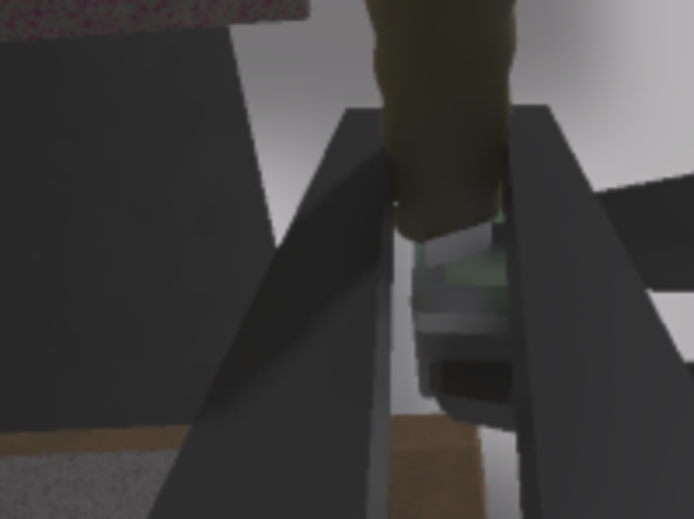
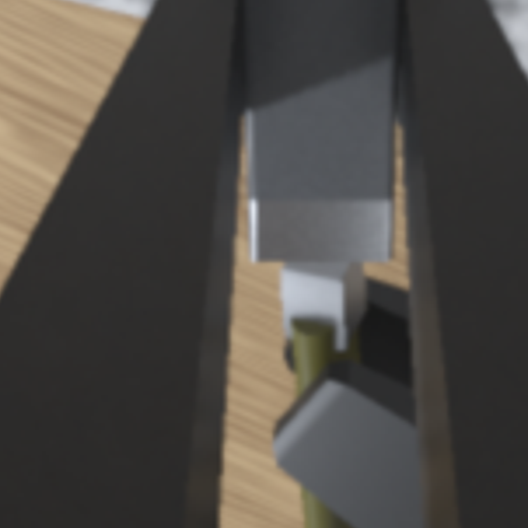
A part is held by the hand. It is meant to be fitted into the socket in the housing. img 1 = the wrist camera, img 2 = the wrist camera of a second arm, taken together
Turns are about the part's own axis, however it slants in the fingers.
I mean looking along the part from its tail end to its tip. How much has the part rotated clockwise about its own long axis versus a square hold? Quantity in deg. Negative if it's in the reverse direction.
-17
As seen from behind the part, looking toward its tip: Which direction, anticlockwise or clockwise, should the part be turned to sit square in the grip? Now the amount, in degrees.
Clockwise, 17°
